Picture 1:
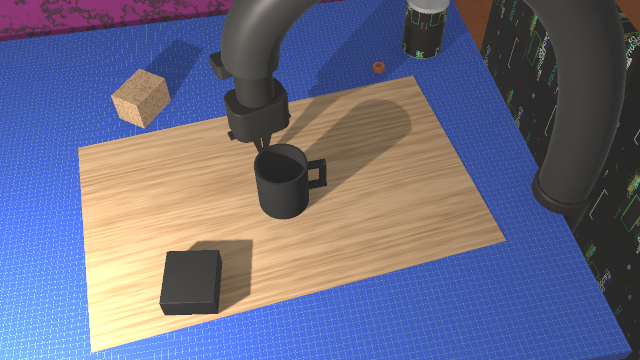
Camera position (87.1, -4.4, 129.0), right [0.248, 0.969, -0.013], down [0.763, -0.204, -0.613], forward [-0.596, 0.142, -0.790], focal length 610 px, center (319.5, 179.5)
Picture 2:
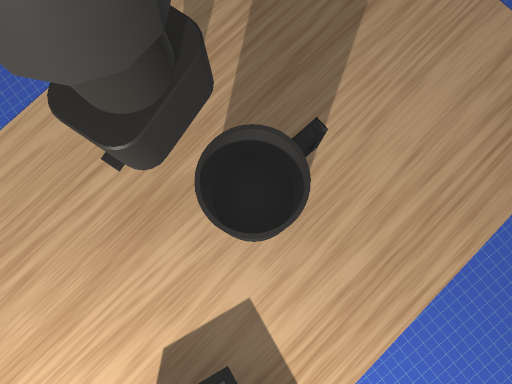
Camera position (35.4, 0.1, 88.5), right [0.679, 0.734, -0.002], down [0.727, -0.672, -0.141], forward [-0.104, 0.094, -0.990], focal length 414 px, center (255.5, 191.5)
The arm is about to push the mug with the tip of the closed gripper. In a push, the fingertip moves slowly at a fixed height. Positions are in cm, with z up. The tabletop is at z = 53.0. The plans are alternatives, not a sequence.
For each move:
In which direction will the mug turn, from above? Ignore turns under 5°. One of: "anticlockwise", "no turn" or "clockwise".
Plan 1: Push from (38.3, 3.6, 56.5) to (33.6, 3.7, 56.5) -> no turn
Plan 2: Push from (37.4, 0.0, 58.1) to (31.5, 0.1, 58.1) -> clockwise
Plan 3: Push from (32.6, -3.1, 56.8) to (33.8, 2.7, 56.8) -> anticlockwise
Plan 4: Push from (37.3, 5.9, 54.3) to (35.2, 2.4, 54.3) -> clockwise
